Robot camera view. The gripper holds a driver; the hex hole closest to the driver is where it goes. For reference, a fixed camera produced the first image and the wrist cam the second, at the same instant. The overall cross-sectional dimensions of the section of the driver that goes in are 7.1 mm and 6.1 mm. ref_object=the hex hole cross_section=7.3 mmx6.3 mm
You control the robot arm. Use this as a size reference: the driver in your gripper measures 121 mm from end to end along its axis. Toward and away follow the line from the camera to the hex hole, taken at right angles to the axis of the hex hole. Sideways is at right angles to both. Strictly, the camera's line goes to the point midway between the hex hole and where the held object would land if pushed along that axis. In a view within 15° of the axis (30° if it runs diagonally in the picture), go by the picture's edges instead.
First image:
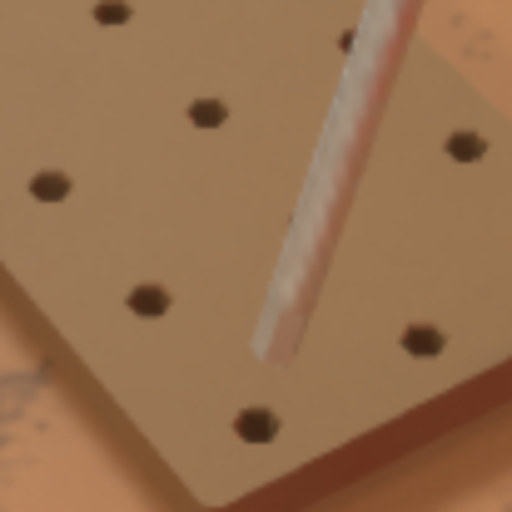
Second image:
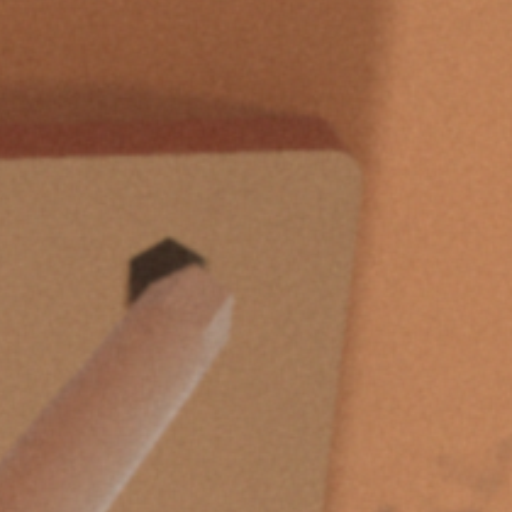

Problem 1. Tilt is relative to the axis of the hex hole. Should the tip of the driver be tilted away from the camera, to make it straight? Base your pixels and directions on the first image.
Yes

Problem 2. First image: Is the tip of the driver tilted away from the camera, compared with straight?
No

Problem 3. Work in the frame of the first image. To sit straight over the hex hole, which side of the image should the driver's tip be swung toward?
Right

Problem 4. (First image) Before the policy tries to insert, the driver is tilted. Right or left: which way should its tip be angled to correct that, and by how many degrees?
Right, 16.7 degrees

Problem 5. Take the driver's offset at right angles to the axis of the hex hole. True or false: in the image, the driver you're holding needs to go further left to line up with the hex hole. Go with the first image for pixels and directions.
True

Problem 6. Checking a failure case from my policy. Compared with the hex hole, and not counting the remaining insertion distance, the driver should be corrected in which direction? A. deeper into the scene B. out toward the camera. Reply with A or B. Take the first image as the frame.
A
